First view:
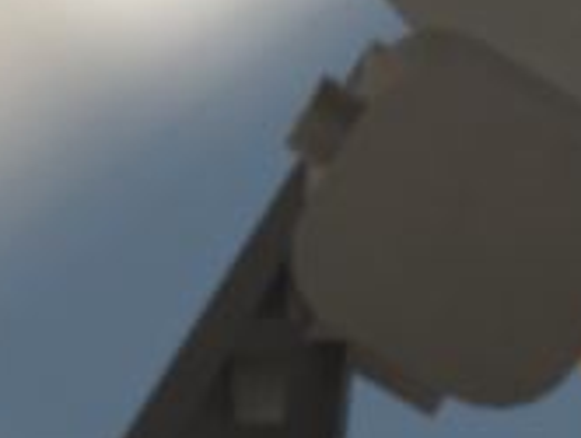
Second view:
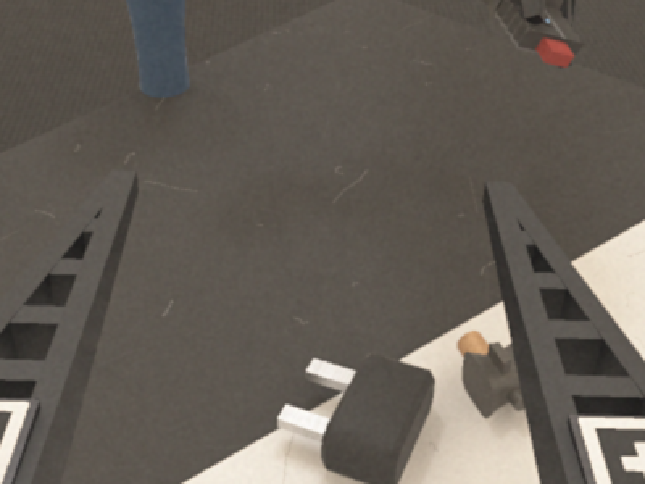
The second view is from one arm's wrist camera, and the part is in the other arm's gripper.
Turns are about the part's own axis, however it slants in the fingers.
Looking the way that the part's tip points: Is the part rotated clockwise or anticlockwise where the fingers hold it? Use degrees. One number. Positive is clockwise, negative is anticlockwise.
30

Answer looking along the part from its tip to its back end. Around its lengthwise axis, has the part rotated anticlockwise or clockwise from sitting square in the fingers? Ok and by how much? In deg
anticlockwise, 30°
